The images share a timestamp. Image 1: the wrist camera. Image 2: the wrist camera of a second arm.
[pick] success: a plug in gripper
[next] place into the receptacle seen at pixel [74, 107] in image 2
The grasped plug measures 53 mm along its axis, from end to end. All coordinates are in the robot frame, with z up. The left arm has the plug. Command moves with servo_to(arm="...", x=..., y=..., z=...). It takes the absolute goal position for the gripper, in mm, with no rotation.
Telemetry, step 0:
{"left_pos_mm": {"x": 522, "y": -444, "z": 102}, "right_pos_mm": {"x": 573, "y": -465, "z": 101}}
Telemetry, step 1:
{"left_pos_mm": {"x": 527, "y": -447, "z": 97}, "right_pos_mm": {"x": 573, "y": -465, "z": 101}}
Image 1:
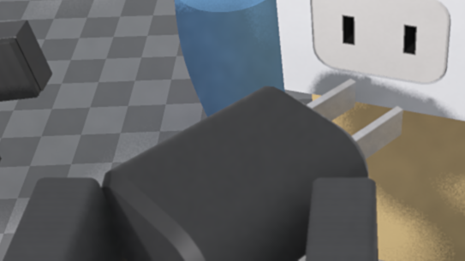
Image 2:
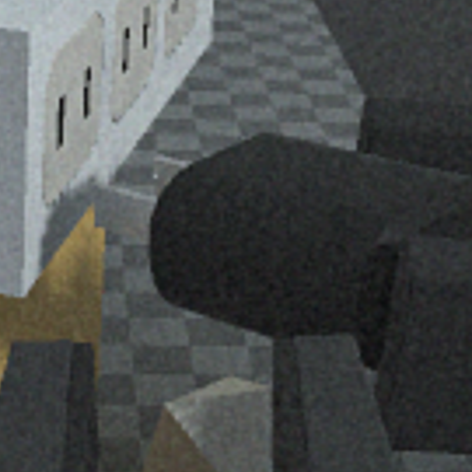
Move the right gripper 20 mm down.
servo_to(arm="right", x=573, y=-465, z=81)
